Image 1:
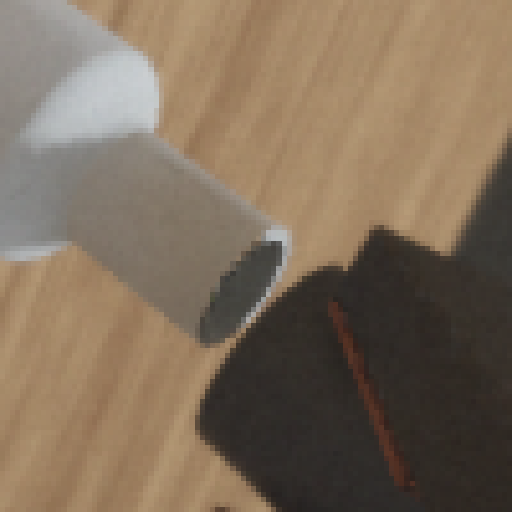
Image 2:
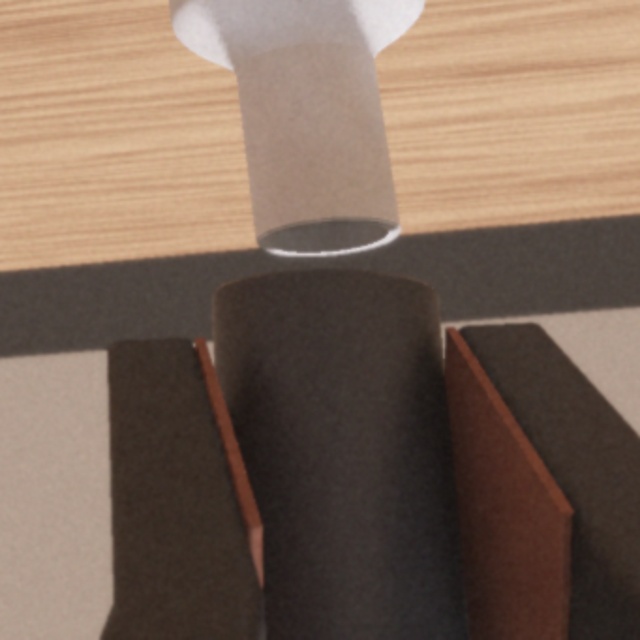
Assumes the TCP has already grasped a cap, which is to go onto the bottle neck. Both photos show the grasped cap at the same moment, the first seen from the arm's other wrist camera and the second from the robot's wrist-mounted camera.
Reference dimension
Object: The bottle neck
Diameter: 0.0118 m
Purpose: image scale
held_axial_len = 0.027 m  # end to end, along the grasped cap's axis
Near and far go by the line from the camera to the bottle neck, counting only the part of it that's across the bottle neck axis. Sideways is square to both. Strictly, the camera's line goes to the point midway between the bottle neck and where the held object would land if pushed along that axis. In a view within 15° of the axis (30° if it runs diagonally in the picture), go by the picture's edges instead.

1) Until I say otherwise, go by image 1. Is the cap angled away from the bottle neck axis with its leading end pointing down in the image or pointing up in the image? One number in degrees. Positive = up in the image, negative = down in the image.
4
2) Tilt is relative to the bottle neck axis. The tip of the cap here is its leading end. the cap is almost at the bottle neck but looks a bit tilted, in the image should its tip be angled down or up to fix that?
its tip should be angled down.
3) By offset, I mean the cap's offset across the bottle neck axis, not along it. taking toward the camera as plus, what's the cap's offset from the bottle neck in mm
+2.4 mm
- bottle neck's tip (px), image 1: (246, 289)
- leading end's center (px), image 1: (269, 349)
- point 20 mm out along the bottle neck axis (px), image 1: (453, 447)
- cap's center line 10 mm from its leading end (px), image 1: (368, 438)
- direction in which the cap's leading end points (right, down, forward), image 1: [-0.67, -0.53, 0.52]
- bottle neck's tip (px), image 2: (328, 238)
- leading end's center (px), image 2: (323, 294)
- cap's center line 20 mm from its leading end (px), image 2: (339, 568)
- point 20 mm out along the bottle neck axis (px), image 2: (364, 496)
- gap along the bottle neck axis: 5.2 mm
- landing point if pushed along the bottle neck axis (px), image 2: (314, 229)
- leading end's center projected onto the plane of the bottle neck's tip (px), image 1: (219, 310)
